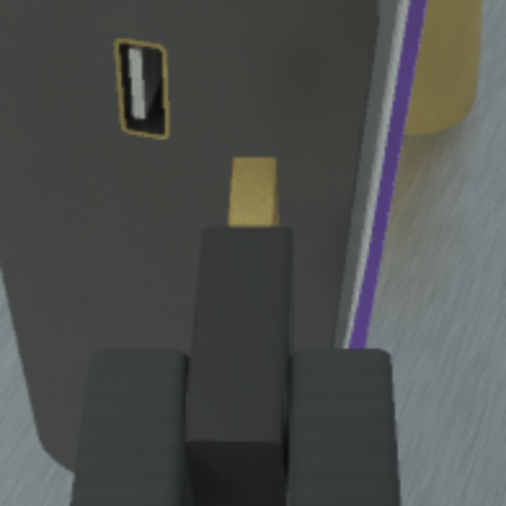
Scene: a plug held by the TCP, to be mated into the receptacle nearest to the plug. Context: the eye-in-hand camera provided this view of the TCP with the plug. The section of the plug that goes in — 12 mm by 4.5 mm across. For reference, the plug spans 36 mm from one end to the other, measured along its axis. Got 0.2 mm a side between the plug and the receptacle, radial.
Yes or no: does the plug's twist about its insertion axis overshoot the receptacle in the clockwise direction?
No
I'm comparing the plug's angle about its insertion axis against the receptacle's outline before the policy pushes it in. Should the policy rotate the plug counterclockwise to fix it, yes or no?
No.
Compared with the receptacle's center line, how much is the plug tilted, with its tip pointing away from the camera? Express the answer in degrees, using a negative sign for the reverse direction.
-1
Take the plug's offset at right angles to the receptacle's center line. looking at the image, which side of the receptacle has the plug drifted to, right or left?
right
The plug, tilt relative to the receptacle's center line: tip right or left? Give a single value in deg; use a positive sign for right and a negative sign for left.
-10
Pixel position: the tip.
(256, 194)
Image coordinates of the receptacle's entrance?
(143, 90)
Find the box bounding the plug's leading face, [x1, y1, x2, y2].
[233, 155, 278, 230]
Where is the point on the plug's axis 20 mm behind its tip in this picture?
(247, 346)
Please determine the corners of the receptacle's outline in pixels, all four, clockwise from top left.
(118, 41), (162, 48), (165, 136), (125, 129)
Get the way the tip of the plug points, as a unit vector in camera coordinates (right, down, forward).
[0.05, -0.84, 0.54]
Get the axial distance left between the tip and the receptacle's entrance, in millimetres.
10
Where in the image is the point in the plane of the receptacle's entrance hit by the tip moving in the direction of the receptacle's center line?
(274, 135)
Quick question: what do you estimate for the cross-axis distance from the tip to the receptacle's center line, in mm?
16
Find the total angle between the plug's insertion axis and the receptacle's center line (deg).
10
